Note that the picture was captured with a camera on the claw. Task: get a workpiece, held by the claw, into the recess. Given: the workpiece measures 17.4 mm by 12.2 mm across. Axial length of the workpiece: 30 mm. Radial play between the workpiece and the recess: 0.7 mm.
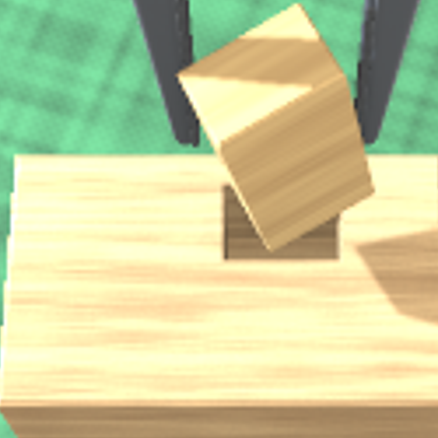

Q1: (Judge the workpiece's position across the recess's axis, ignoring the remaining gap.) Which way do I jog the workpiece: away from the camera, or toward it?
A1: away
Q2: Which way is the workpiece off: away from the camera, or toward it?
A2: toward
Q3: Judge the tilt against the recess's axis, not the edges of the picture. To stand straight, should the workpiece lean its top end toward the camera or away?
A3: away
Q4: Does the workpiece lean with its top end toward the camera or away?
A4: toward
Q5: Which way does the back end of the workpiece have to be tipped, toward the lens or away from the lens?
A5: Away from the lens
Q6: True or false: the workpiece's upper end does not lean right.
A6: true
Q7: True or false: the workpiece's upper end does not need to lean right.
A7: false
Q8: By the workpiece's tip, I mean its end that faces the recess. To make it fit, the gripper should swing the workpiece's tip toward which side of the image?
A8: Left
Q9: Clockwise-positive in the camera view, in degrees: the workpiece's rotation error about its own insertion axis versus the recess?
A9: -26°
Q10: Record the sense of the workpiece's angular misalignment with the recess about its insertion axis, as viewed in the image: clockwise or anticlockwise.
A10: anticlockwise
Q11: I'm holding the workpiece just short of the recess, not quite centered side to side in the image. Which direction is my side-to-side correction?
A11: Leftward.
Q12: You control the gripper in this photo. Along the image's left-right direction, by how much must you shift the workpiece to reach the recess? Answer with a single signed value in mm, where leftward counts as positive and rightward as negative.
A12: +3 mm
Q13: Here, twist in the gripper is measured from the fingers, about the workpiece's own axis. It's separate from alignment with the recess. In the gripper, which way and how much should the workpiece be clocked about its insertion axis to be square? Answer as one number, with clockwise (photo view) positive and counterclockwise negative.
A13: 27°
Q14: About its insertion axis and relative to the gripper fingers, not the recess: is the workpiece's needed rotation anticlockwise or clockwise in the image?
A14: clockwise
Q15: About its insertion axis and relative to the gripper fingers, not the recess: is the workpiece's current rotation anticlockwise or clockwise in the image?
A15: anticlockwise
